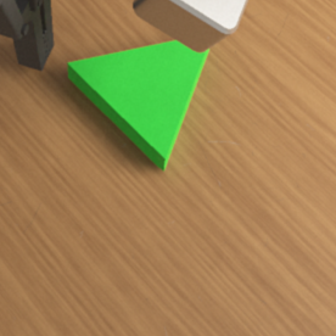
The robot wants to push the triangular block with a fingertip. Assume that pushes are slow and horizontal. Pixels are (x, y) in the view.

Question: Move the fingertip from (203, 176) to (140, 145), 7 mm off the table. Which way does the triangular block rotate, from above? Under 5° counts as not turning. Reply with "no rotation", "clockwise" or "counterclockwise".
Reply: clockwise
